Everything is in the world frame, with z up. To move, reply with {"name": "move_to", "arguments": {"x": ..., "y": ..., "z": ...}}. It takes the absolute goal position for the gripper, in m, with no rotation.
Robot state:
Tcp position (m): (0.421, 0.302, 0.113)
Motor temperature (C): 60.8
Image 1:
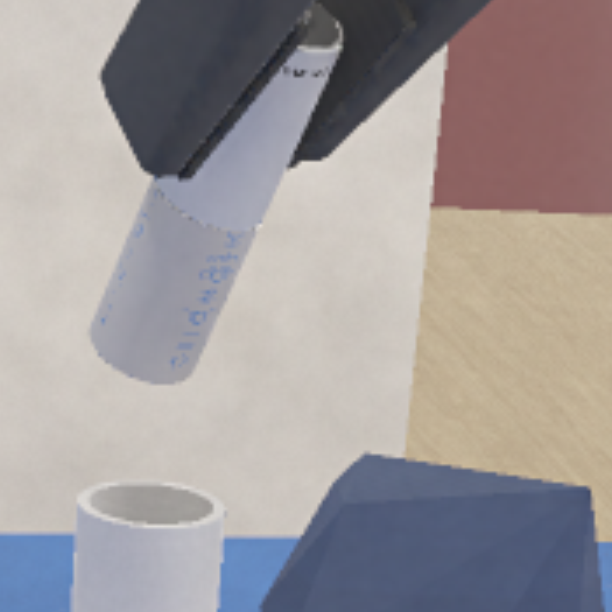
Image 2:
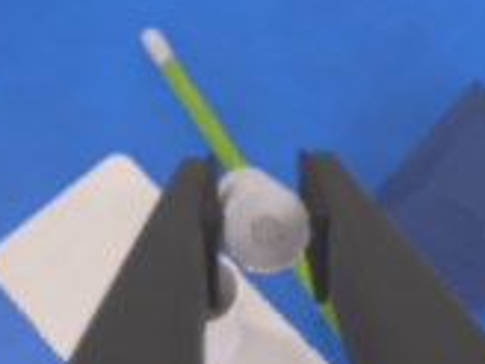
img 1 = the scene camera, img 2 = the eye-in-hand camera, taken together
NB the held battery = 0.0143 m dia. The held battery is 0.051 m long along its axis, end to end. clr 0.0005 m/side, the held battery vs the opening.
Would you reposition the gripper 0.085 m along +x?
{"name": "move_to", "arguments": {"x": 0.506, "y": 0.302, "z": 0.113}}
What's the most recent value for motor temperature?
60.8 C
